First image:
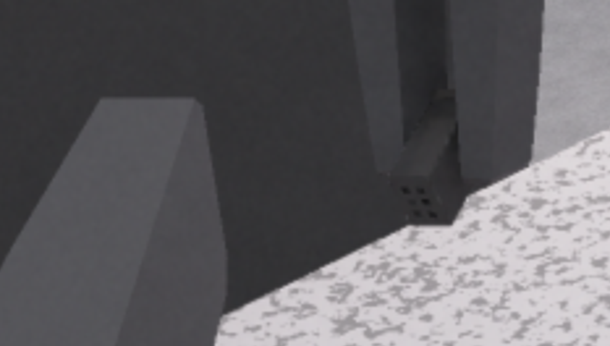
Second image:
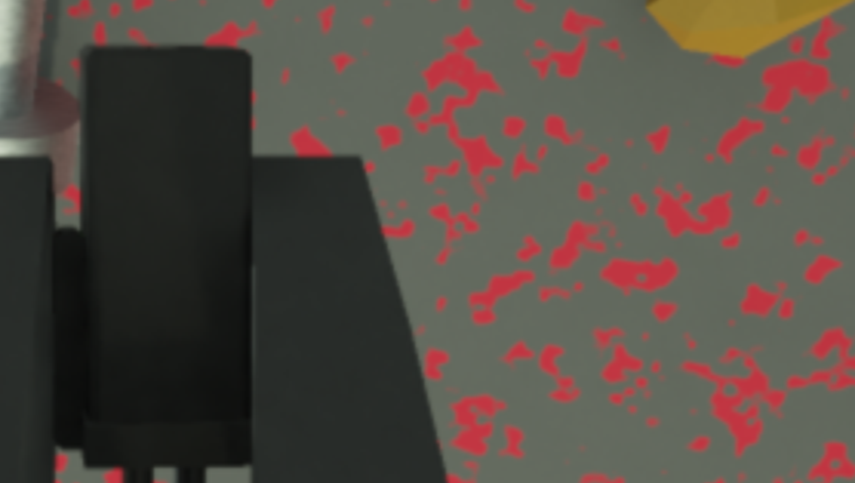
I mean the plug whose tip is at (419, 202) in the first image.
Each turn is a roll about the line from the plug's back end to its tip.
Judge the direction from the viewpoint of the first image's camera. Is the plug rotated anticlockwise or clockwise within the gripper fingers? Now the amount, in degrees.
anticlockwise, 5°
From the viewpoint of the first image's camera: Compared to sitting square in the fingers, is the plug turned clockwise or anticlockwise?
anticlockwise
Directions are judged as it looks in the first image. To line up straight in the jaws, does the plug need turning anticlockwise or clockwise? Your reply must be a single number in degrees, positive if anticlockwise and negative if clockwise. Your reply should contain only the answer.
-5
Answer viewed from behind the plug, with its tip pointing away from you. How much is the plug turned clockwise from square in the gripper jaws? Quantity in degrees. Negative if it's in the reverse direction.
5
